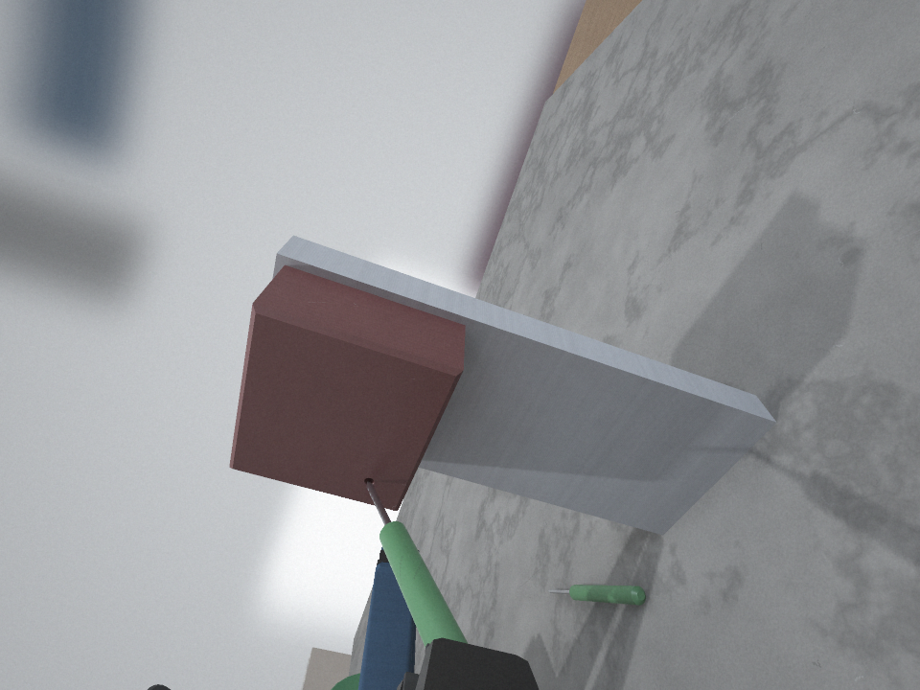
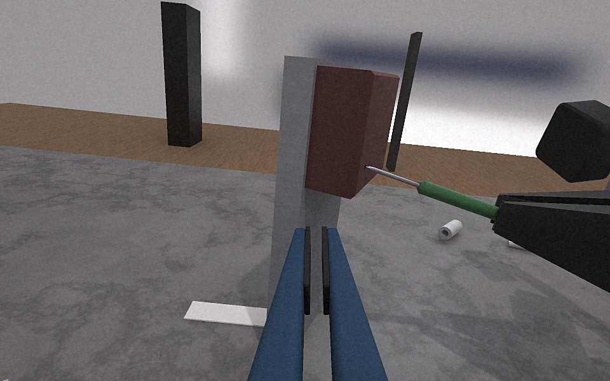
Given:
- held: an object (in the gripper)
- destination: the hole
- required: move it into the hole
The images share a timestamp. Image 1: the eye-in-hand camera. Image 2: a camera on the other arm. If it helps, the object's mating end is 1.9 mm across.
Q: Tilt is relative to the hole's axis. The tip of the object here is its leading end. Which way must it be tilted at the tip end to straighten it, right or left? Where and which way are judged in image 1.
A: right
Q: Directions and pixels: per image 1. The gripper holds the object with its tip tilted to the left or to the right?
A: The tip is tilted to the left.
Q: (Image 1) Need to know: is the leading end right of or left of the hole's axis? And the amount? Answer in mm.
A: 0.4 mm left
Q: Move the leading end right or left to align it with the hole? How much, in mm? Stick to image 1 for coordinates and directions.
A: 0.4 mm right
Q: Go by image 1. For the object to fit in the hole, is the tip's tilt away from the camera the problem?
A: Yes
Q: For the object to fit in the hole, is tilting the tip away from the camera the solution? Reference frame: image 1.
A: No
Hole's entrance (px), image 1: (369, 481)
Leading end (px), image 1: (367, 481)
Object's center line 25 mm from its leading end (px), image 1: (388, 525)
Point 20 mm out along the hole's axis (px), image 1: (354, 542)
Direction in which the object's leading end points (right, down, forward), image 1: [-0.38, -0.17, 0.91]
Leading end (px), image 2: (365, 166)
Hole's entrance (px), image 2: (365, 167)
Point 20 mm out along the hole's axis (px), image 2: (411, 177)
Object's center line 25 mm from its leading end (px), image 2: (414, 184)
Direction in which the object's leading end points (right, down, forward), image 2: [-0.93, -0.31, -0.18]
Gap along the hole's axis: 0.2 mm
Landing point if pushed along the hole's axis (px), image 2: (365, 166)
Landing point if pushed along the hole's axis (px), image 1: (367, 481)
